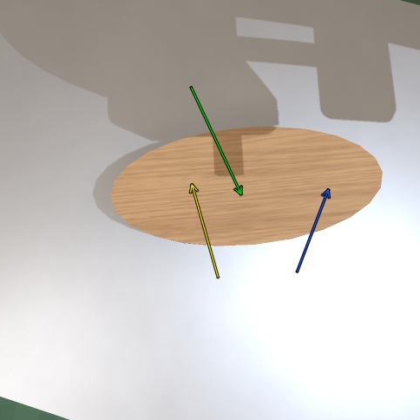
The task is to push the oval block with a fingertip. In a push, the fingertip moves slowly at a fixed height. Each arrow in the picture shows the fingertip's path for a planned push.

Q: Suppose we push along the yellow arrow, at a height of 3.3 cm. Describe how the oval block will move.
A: It slides, and turns clockwise by about 30° (seen from above).
